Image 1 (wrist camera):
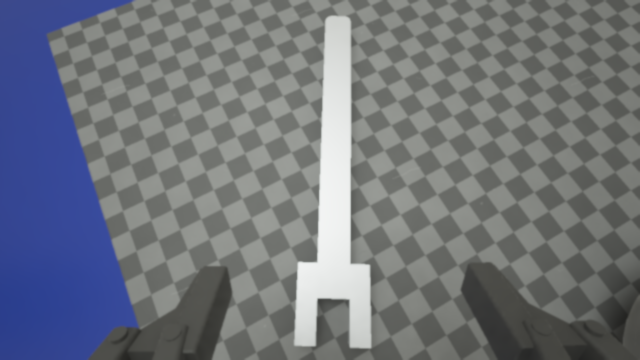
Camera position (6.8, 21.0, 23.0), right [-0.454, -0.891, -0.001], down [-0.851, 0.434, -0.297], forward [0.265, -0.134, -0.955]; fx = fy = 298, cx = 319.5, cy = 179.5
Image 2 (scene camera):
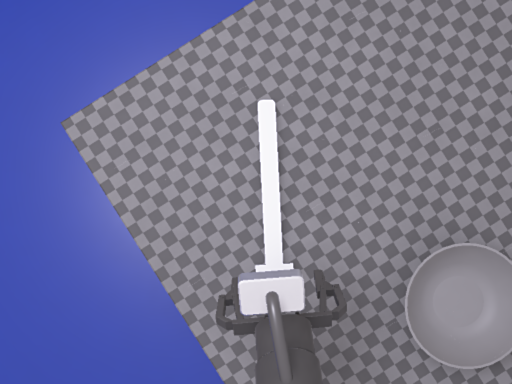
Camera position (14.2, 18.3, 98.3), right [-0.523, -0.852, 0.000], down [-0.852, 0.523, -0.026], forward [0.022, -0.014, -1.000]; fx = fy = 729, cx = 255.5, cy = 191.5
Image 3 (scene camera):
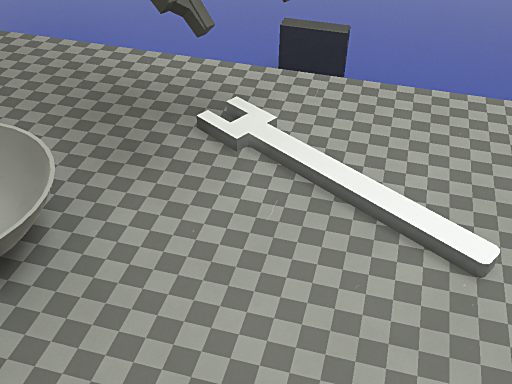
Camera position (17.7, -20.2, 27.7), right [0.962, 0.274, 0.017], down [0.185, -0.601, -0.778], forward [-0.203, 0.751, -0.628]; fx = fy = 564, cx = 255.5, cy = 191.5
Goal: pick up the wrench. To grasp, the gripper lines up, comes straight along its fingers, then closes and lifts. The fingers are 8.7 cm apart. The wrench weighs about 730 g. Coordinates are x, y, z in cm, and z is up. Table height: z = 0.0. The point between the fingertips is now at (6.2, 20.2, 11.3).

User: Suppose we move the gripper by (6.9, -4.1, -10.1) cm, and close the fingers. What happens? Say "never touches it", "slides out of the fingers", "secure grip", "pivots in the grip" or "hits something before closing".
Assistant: secure grip

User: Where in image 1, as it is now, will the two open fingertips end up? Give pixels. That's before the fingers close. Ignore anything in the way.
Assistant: (283, 168) and (395, 166)

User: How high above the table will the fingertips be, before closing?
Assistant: 1.2 cm
